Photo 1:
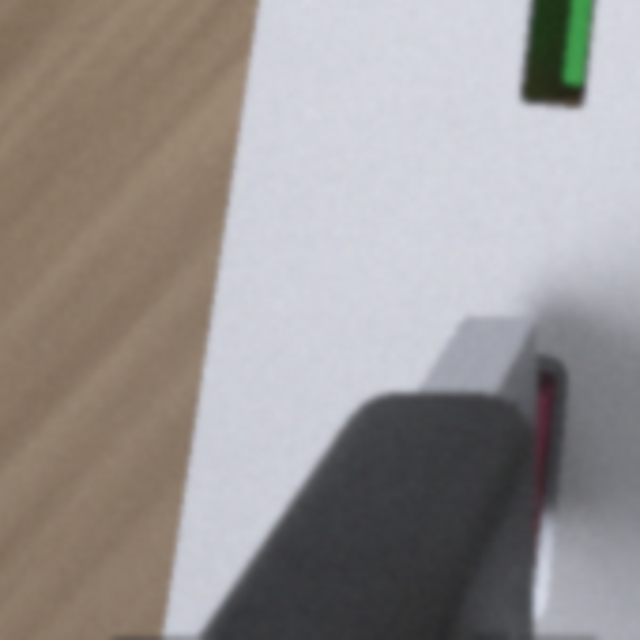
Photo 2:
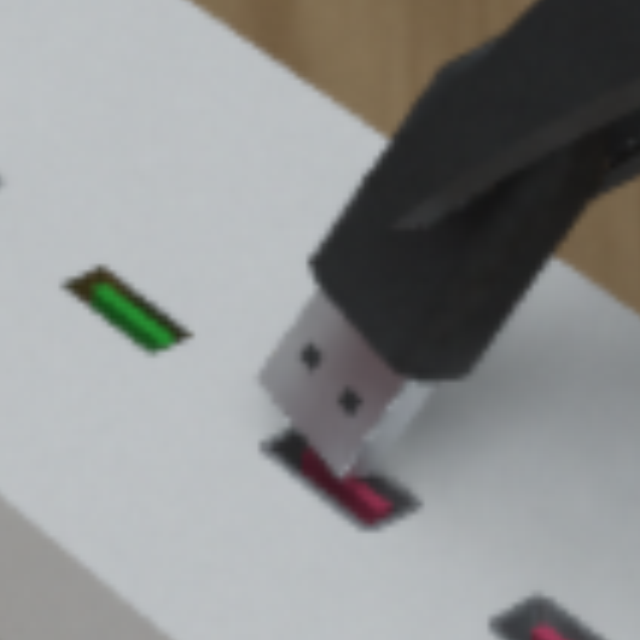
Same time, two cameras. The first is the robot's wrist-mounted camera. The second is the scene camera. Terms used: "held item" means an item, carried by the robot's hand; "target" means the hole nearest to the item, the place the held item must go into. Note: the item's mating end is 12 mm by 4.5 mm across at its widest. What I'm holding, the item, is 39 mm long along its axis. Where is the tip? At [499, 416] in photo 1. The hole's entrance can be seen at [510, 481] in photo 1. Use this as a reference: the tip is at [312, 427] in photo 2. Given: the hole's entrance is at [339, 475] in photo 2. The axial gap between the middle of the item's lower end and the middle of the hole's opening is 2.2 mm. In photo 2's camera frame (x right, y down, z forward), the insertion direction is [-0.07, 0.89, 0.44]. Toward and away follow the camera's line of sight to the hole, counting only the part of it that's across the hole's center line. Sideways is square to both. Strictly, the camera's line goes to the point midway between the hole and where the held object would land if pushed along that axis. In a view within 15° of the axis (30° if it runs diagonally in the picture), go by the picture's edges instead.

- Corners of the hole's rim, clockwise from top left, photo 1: [487, 360], [558, 372], [533, 608], [461, 591]
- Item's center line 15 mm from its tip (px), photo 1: [422, 566]
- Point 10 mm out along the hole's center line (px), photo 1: [400, 526]
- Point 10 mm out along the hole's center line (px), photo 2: [350, 377]
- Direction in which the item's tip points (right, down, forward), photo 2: [-0.50, 0.80, 0.33]
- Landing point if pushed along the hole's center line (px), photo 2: [309, 449]
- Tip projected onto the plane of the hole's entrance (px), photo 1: [521, 409]
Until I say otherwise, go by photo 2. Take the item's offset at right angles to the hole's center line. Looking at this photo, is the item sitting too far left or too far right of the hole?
It's sitting too far left.
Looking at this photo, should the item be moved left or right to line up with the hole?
It should be moved right.
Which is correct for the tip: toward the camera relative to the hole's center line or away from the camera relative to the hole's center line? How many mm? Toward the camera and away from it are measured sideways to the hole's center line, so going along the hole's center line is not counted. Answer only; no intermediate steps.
Away, 3.0 mm
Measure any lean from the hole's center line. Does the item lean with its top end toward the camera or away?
away
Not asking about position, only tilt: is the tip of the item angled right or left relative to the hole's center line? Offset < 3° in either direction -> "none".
Left
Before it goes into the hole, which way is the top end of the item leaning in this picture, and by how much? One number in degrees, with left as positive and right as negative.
-25°
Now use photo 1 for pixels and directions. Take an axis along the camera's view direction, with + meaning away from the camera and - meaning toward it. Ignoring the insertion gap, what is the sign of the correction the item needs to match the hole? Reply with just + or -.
+
